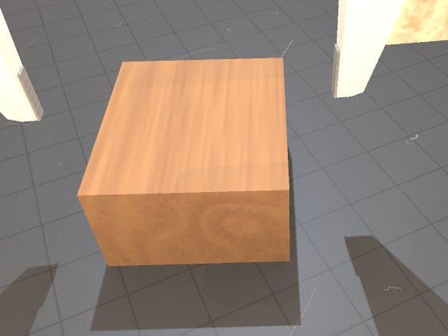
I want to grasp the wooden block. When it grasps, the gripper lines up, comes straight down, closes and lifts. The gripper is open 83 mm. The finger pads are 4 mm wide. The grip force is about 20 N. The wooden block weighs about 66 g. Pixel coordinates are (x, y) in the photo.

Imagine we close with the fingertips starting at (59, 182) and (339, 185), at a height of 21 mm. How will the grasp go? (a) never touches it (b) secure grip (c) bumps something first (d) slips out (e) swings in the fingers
b
